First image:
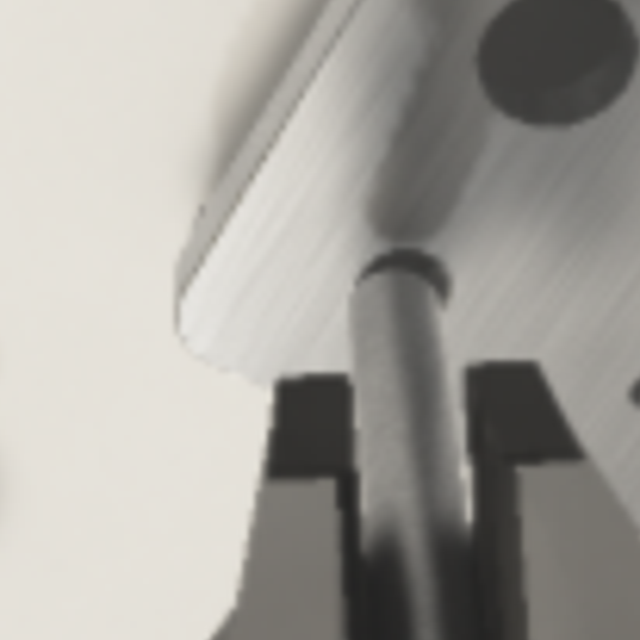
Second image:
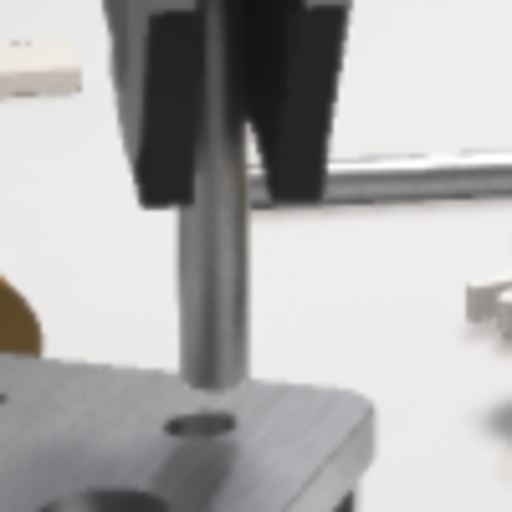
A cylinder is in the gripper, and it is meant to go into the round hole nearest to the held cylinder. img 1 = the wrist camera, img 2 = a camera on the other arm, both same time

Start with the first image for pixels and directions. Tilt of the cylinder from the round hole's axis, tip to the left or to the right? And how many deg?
right, 2°
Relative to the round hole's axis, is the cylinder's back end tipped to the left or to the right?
left
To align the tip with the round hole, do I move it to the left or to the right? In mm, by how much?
right, 1.3 mm
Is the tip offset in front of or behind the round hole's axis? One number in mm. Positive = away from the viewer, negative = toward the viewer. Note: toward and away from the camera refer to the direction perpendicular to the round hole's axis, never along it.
-3.6
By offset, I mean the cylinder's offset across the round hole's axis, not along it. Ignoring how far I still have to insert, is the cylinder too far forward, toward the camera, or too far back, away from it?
It's too far forward.
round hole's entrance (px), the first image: (403, 290)
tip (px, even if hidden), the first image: (392, 304)
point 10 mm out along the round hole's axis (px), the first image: (415, 355)
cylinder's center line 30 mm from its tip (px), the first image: (418, 538)
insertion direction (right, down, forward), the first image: [-0.06, -0.43, 0.90]
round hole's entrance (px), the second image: (199, 422)
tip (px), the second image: (214, 380)
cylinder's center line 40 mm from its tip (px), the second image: (211, 43)
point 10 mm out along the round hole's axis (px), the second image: (194, 346)
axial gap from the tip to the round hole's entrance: 6.7 mm
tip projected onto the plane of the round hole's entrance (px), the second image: (217, 431)
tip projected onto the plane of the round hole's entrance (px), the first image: (385, 262)
